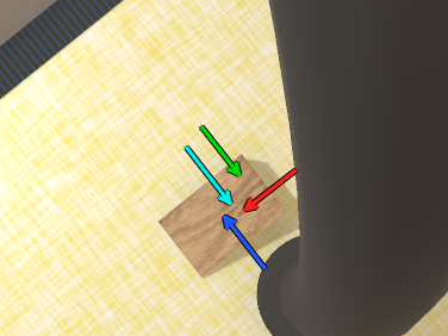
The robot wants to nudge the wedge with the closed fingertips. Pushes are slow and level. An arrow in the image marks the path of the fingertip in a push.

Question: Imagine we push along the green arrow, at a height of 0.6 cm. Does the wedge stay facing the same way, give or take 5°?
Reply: No

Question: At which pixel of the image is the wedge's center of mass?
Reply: (232, 208)

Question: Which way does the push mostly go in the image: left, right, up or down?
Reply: down

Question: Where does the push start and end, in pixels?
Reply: From (202, 127) to (238, 174)
